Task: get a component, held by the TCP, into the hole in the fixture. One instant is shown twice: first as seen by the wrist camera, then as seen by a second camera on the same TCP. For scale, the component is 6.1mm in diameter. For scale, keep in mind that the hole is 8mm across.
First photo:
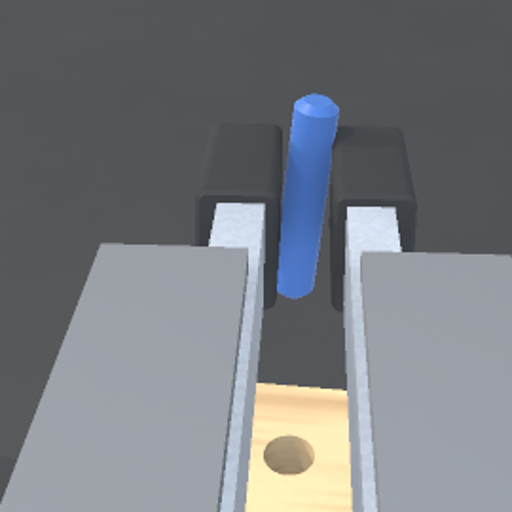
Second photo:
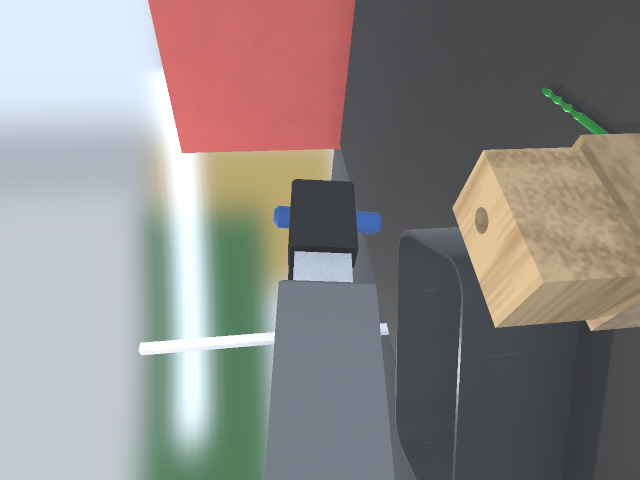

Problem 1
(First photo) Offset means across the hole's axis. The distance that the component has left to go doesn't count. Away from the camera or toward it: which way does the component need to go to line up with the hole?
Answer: toward

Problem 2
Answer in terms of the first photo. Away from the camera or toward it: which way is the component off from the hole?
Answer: away

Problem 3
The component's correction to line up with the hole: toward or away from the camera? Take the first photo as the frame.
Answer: Toward

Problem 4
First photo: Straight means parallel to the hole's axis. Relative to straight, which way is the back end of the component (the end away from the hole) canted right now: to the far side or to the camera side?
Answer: Far side

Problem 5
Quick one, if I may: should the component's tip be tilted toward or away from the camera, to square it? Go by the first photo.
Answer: Away

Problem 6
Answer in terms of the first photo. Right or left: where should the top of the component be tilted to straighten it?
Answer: left

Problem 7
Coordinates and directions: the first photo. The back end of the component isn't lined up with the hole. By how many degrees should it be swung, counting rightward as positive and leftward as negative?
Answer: -6°

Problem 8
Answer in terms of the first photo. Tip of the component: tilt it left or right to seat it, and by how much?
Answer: Right by 6°
